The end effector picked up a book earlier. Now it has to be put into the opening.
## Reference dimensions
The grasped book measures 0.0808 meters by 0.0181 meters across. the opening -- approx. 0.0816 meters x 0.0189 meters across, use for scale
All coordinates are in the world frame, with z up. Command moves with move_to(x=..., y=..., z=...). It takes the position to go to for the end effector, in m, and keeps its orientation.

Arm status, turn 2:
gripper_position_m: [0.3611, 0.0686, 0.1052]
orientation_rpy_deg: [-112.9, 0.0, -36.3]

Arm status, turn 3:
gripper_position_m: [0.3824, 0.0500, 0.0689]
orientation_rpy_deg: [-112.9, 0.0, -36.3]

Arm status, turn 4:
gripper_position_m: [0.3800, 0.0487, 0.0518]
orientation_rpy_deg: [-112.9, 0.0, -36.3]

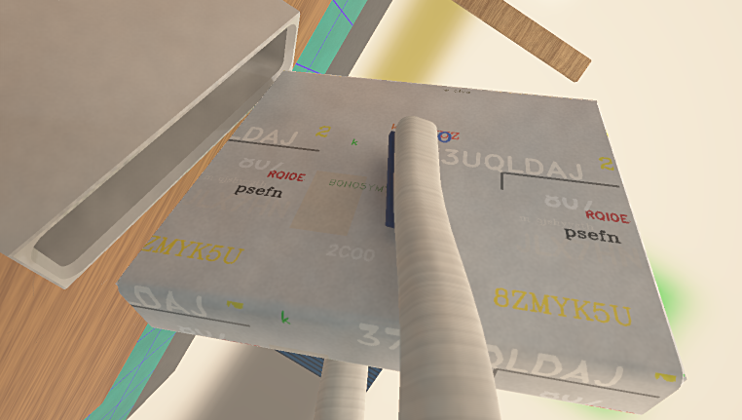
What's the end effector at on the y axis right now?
0.0487
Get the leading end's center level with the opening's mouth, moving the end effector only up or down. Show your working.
Now at [0.3800, 0.0487, 0.0518]
Move by [0.0000, 0.0000, -0.0118]
x: 0.3800 + 0.0000 = 0.3800
y: 0.0487 + 0.0000 = 0.0487
z: 0.0518 - 0.0118 = 0.0400
Answer: move_to(x=0.3800, y=0.0487, z=0.0400)
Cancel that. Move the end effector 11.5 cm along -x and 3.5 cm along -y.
move_to(x=0.2650, y=0.0137, z=0.0518)
